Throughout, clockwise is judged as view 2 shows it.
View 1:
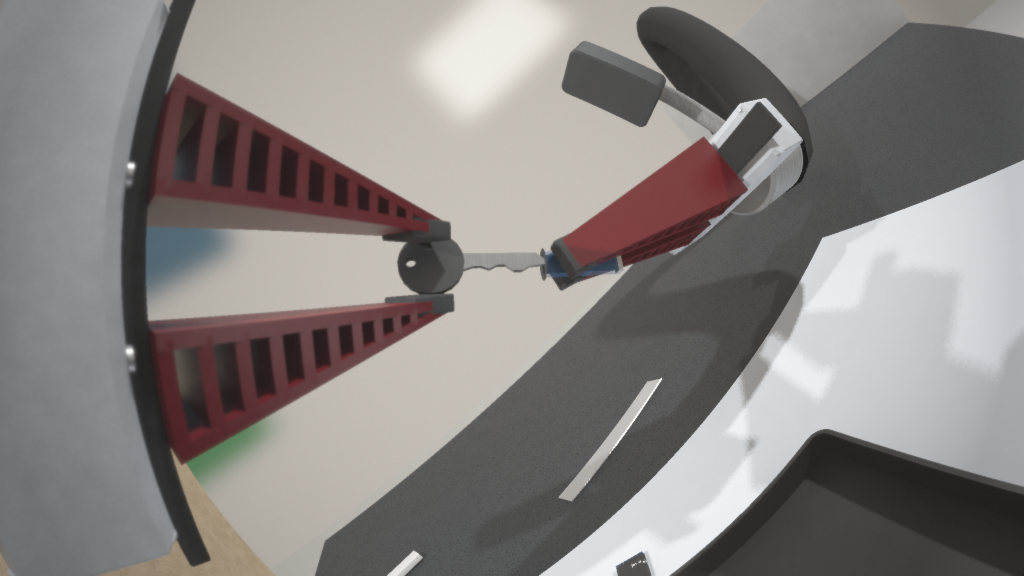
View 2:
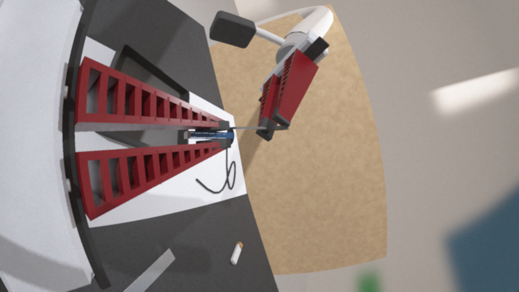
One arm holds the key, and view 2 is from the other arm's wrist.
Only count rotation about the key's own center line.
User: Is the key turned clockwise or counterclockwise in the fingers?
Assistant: clockwise
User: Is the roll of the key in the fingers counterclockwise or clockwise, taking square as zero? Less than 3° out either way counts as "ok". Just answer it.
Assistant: clockwise
